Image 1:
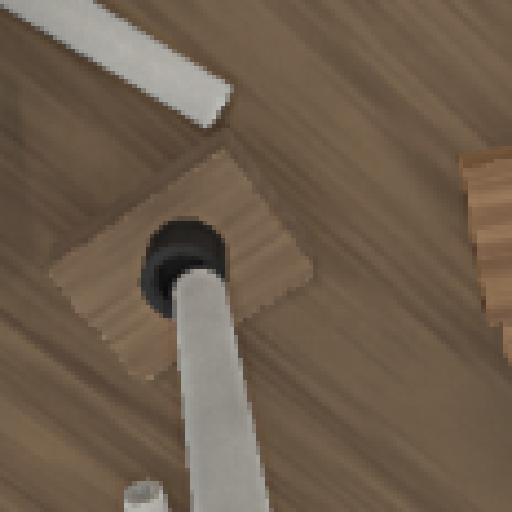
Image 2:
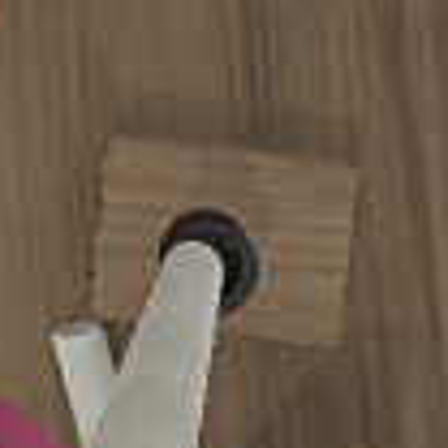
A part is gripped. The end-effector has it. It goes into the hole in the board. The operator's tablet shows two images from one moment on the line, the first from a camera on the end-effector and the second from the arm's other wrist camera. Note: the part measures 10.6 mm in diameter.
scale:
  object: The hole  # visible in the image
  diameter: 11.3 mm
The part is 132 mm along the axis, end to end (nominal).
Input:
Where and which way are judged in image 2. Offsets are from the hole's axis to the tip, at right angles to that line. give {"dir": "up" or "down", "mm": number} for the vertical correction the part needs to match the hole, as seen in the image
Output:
{"dir": "down", "mm": 1}

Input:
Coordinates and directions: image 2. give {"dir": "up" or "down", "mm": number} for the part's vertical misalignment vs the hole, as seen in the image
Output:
{"dir": "up", "mm": 1}

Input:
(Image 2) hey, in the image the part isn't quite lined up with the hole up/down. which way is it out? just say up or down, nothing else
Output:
up

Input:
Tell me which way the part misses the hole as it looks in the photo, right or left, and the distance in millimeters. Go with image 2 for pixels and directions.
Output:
Left, 4 millimeters

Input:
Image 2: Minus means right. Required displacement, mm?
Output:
-4 mm

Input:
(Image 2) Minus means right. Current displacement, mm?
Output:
4 mm

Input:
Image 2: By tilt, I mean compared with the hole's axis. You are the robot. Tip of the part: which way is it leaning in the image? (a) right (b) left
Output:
a
